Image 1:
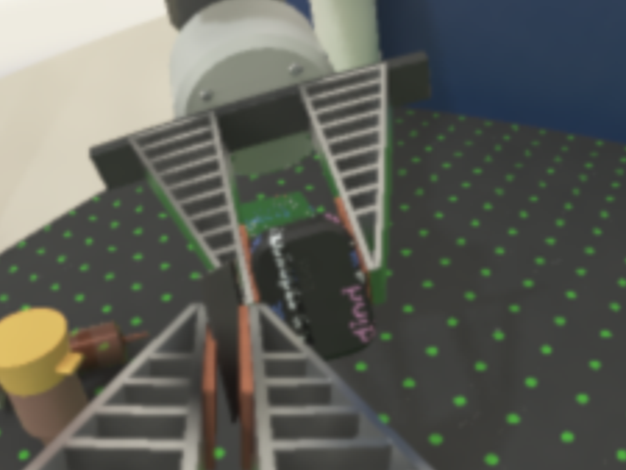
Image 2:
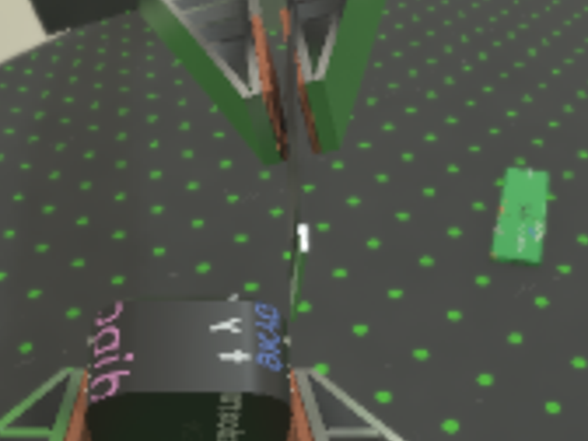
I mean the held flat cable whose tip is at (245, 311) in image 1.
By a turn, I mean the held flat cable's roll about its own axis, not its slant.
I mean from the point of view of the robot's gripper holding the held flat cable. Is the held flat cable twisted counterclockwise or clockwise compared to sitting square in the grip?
counterclockwise
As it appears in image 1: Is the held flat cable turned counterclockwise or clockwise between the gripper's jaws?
counterclockwise
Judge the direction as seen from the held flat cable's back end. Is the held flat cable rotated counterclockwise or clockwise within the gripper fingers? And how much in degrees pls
13.1° counterclockwise
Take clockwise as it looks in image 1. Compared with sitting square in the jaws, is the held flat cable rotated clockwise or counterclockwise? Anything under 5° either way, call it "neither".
counterclockwise
